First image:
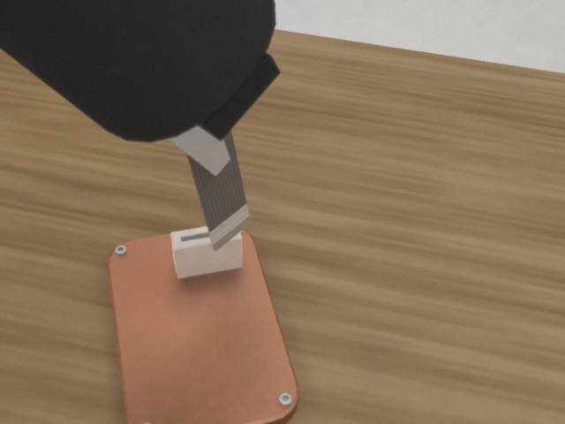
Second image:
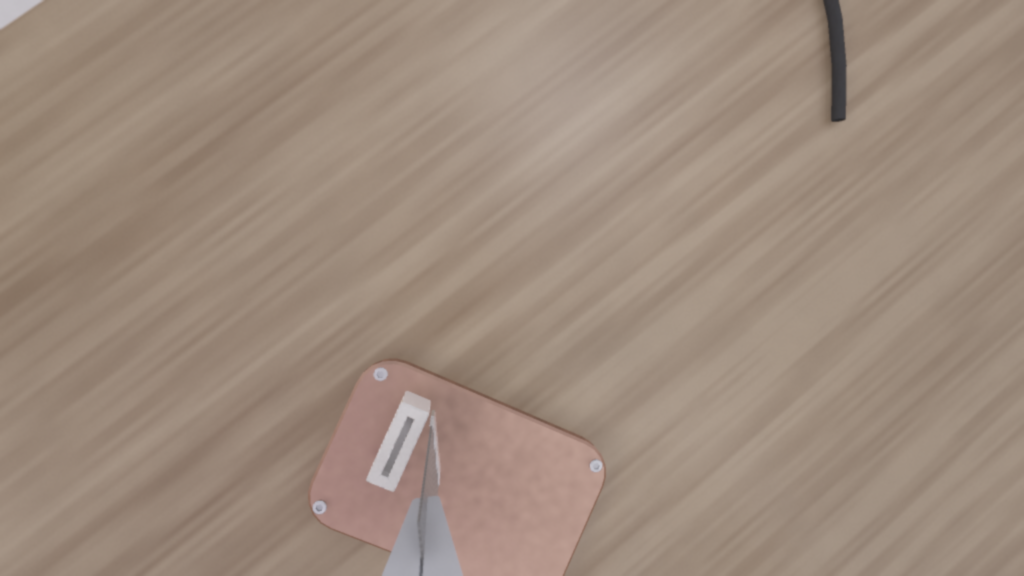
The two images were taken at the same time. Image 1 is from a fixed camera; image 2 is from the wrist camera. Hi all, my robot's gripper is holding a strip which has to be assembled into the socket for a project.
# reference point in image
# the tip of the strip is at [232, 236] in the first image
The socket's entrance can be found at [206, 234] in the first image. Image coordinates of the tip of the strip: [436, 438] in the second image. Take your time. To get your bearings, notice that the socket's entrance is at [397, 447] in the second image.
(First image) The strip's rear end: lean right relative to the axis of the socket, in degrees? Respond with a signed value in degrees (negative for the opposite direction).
-8
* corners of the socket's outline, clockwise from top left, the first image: [180, 236], [230, 228], [231, 232], [181, 241]
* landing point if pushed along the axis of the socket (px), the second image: [436, 432]
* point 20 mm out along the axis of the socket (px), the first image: [203, 192]
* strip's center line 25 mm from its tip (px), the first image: [220, 186]
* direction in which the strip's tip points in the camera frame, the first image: [0.10, 0.63, 0.77]
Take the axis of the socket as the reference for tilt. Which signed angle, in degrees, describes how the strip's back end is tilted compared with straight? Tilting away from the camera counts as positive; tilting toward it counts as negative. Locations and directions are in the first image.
-4°
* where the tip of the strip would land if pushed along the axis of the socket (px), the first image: [233, 248]
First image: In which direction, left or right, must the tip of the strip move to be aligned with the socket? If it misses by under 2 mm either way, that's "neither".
left
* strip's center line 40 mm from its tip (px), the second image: [426, 529]
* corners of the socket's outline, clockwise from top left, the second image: [407, 416], [414, 419], [387, 478], [380, 475]
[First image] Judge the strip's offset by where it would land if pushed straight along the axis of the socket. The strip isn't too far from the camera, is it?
No, it isn't.
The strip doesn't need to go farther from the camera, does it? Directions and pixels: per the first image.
Yes, it does.
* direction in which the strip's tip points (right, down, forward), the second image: [-0.09, -0.16, 0.98]
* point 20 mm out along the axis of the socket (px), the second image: [389, 473]
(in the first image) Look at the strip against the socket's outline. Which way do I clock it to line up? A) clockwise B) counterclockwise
A
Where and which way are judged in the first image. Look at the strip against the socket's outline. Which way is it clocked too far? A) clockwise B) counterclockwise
B
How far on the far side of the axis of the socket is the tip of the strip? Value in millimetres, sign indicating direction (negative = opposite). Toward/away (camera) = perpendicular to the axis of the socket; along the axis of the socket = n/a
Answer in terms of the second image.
-6
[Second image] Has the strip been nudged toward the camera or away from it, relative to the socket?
Toward it
